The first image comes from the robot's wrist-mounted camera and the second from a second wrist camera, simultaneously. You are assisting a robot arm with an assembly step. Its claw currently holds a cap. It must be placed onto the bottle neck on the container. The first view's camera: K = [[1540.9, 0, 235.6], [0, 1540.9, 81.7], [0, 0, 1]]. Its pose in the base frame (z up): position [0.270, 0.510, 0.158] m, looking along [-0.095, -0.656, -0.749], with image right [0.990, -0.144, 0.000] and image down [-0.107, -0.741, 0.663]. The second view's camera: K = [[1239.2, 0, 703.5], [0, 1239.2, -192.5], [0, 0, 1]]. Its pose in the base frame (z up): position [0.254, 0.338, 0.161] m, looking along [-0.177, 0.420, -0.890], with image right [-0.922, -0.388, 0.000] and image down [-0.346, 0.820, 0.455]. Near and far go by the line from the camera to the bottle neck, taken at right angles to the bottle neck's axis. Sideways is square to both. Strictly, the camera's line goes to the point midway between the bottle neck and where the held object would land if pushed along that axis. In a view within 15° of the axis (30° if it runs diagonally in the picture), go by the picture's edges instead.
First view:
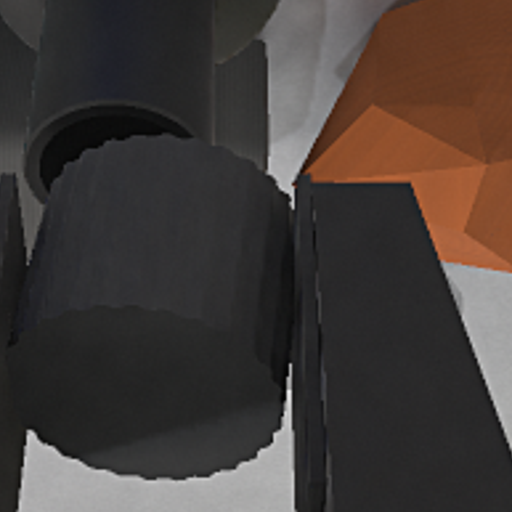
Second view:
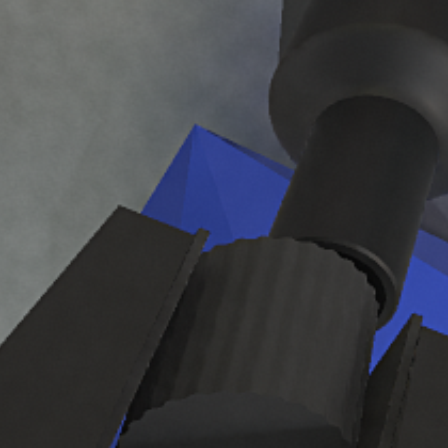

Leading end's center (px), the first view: [173, 227]
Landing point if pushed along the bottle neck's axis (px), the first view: [175, 183]
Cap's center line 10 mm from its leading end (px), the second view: [248, 413]

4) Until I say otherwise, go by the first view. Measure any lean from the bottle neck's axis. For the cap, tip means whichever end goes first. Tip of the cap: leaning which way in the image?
Right

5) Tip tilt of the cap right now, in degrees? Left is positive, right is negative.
-6°
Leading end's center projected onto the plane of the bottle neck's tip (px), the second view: [288, 268]
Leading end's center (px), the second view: [273, 307]

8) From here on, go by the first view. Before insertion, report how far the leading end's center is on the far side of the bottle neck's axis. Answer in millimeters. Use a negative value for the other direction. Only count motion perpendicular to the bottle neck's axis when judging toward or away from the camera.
1

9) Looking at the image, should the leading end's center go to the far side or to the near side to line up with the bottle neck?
Near side
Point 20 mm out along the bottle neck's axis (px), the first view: [98, 404]
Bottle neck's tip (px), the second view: [325, 292]
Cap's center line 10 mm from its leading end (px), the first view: [151, 342]
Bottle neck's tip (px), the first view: [117, 172]
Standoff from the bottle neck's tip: 4 mm

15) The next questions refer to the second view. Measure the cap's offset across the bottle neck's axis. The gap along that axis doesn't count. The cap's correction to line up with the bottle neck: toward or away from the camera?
Away

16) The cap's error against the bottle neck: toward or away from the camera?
Toward
